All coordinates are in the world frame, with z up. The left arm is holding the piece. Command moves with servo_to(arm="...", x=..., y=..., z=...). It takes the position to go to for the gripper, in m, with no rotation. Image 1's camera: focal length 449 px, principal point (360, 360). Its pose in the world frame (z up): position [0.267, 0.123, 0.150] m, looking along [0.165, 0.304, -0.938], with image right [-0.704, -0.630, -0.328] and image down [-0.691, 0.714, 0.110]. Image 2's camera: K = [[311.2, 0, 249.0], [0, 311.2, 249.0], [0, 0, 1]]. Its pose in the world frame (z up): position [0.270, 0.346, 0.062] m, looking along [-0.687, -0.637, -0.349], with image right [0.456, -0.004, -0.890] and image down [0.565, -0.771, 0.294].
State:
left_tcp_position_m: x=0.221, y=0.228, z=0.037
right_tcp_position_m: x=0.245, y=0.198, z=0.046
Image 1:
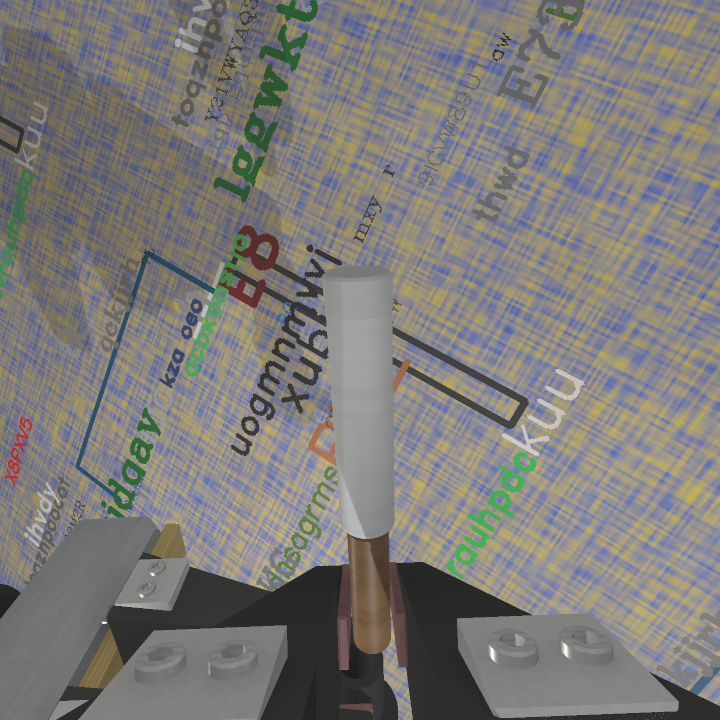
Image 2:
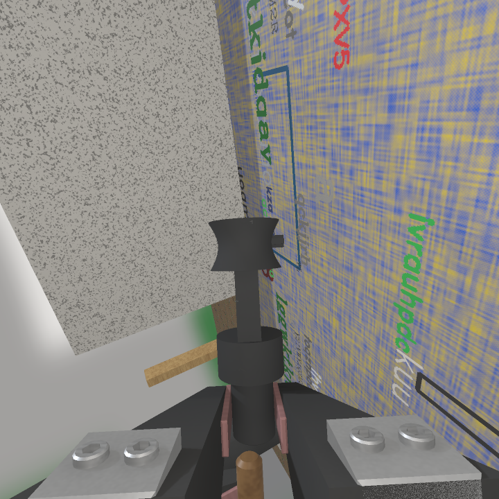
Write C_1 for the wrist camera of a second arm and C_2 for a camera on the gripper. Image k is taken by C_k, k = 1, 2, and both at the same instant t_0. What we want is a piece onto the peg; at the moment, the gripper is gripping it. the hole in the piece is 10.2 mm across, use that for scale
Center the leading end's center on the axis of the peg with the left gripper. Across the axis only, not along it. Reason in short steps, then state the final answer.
Now at x=0.221, y=0.228, z=0.037
Move by x=-0.004, y=-0.003, z=0.001
x: 0.221 - 0.004 = 0.217
y: 0.228 - 0.003 = 0.225
z: 0.037 + 0.001 = 0.038
Answer: servo_to(arm="left", x=0.217, y=0.225, z=0.038)

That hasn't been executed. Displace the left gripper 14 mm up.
servo_to(arm="left", x=0.221, y=0.228, z=0.051)
